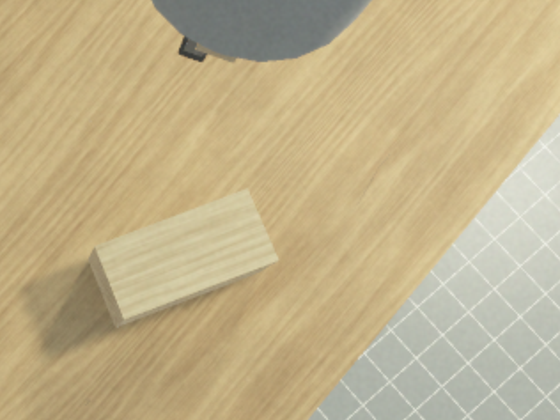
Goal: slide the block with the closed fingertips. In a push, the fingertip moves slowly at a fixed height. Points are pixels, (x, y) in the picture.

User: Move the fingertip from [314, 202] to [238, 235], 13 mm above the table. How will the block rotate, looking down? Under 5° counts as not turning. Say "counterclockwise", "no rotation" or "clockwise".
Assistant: no rotation
